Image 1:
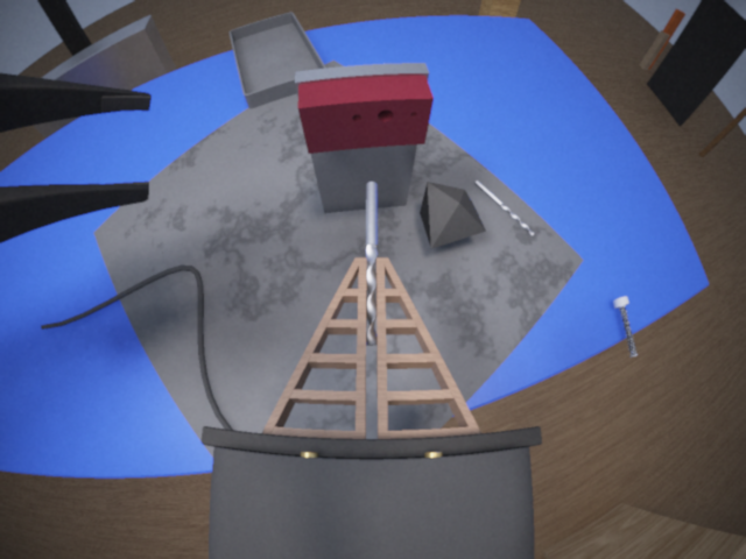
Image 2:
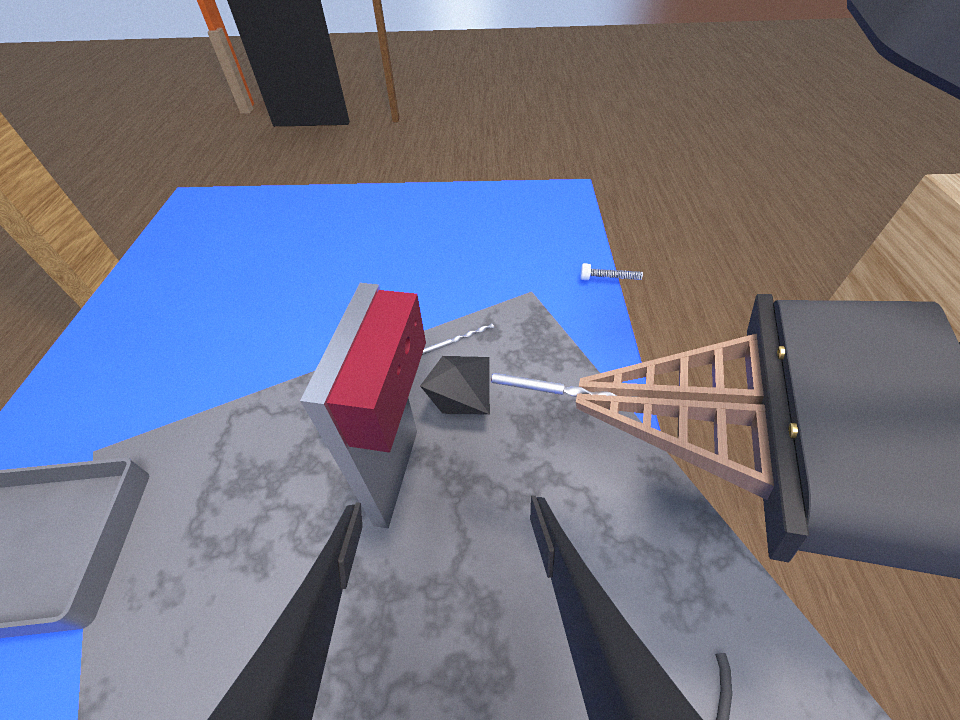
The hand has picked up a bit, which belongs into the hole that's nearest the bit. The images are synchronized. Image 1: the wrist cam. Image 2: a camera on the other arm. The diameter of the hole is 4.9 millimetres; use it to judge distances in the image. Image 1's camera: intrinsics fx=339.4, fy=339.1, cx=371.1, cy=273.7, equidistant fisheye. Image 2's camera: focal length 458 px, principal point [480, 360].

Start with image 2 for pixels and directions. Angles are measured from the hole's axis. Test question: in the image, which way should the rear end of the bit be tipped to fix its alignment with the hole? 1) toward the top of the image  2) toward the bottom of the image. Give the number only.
1

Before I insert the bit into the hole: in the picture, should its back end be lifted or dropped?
Lifted

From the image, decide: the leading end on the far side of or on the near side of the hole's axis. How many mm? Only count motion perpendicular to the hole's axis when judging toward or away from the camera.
far side, 3 mm

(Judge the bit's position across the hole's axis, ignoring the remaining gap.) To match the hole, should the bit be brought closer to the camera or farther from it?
Closer

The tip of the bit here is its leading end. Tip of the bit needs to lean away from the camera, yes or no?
No

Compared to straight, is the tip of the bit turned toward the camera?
No
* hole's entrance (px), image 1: [357, 117]
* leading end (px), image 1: [371, 184]
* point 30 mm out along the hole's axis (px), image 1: [362, 162]
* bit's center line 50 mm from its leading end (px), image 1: [371, 289]
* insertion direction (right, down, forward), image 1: [-0.11, -0.94, 0.33]
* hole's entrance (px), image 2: [398, 369]
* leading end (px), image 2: [492, 377]
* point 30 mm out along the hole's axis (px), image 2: [464, 377]
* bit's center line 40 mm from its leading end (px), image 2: [583, 393]
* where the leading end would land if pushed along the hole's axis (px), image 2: [400, 366]
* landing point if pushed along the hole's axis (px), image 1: [362, 118]
